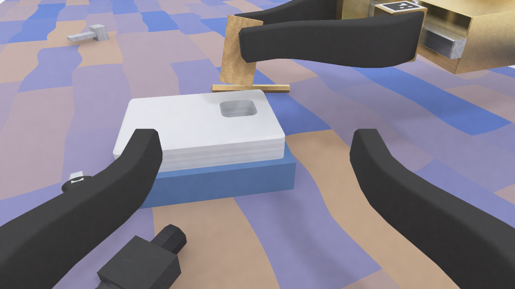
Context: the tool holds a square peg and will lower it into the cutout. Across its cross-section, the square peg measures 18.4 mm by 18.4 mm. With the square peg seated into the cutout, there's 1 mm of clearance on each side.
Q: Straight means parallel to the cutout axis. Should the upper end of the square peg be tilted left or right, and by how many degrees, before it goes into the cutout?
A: Left, 10 degrees
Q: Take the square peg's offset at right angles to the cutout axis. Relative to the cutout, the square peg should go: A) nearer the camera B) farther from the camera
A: A
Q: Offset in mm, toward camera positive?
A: -5.7 mm
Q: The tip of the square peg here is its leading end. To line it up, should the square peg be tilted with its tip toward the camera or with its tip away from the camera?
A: Tilt it 11° with its tip away from the camera.
